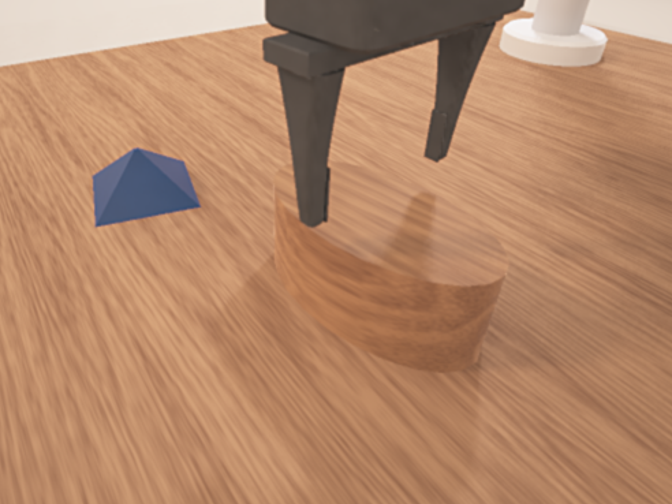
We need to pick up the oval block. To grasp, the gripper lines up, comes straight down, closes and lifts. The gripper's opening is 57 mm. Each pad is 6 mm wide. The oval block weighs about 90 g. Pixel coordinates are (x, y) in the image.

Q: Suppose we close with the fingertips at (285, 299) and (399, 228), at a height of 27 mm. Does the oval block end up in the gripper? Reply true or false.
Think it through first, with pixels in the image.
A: Way in: a finger hits the oval block at (411, 205).
Answer: false
